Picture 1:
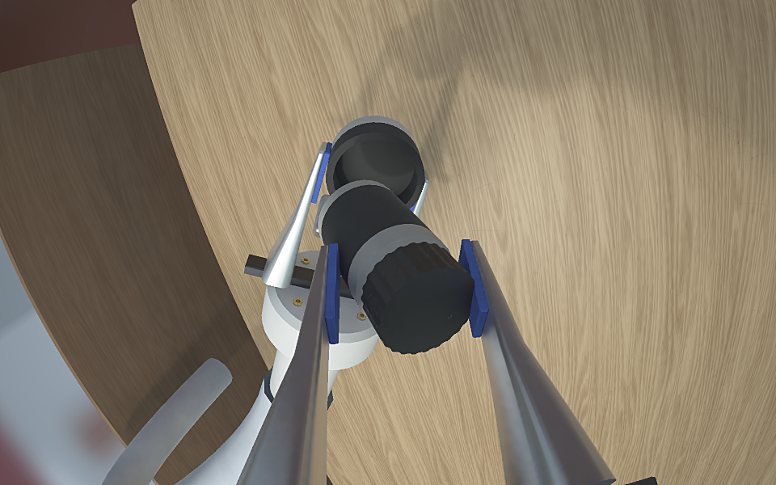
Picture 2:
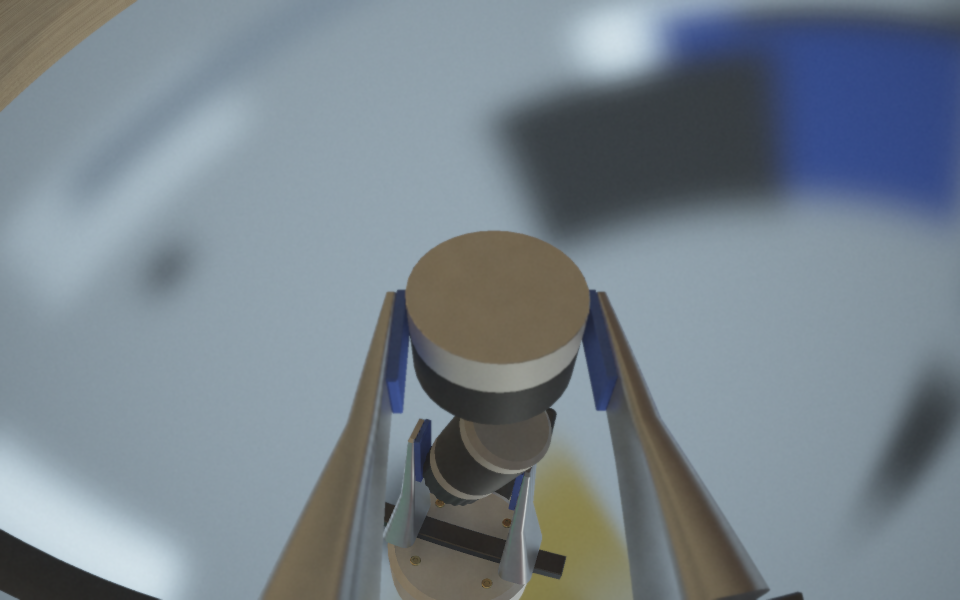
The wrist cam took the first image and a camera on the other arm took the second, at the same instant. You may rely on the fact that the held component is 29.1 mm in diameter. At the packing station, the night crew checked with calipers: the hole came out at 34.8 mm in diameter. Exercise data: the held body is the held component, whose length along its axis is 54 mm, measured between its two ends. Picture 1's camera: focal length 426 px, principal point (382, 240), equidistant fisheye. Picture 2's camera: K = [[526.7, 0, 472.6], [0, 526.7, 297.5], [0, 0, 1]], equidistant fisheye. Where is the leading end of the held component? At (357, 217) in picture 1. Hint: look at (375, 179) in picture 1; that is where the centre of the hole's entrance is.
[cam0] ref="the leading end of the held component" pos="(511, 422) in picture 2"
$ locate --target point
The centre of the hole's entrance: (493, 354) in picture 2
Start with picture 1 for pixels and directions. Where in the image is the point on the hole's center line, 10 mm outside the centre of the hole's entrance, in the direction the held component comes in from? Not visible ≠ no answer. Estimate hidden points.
(376, 190)
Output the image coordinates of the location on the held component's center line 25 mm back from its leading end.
(385, 254)
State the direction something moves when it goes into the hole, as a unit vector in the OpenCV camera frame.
[-0.04, -0.55, 0.84]
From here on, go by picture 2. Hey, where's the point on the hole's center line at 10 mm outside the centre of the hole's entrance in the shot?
(492, 377)
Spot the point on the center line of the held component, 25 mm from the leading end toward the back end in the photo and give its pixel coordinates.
(482, 448)
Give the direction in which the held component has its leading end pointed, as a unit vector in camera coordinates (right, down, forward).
[0.34, -0.56, -0.76]
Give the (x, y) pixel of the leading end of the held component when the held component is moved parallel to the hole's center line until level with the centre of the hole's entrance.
(520, 359)
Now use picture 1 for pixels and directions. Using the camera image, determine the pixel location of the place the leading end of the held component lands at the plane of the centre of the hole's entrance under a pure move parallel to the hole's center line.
(358, 178)
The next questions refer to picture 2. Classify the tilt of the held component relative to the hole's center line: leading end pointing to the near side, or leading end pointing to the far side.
near side
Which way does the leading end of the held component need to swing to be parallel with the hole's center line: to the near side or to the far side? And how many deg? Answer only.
5 deg to the far side
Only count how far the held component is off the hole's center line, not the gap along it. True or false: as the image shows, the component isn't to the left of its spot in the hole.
True
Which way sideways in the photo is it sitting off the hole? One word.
right
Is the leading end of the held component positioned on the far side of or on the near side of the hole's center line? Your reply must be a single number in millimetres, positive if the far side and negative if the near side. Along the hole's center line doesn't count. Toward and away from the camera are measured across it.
-0.6
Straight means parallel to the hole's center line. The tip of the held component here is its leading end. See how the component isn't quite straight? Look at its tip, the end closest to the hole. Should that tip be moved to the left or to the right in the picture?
Left
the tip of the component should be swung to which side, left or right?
left
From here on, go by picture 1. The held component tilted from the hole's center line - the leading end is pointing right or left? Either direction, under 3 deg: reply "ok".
left
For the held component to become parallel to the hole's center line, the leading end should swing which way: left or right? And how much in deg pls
20 deg right
